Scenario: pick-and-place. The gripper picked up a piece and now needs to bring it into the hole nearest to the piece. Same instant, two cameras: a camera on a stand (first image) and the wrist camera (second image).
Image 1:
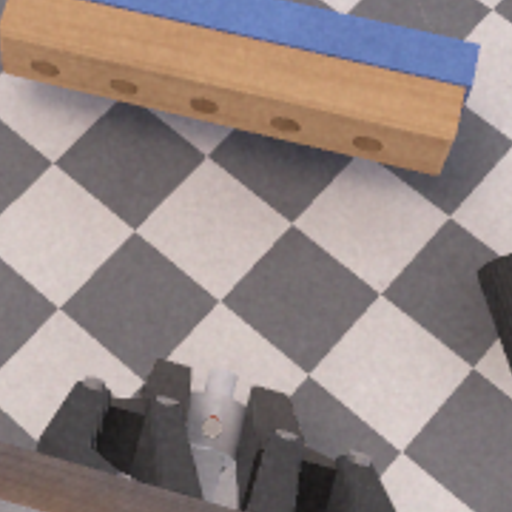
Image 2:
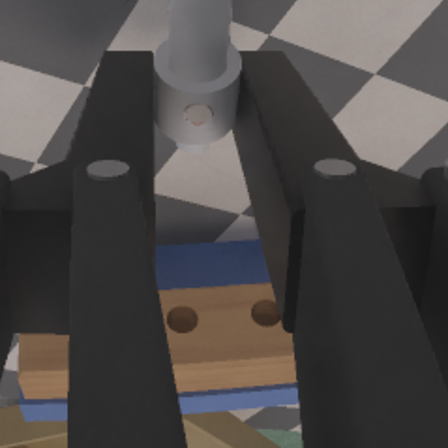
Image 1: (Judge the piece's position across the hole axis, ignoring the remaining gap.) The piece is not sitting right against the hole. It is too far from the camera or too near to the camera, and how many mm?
Too far from the camera, by 2 mm.

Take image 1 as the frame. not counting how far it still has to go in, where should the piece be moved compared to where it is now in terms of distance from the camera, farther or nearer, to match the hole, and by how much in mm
nearer, 2 mm
